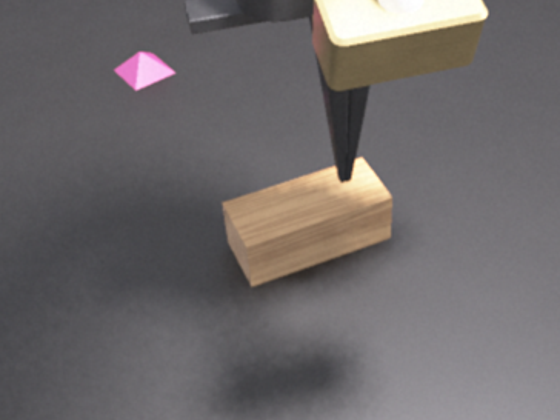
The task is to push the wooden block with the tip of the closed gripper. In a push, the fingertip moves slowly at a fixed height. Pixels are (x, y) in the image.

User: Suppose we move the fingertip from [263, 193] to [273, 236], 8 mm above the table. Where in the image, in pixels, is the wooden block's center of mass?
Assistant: [308, 220]

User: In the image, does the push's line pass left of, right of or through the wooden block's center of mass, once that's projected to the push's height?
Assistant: Left of it

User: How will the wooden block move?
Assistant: It slides, and turns counterclockwise by about 25° (seen from above).
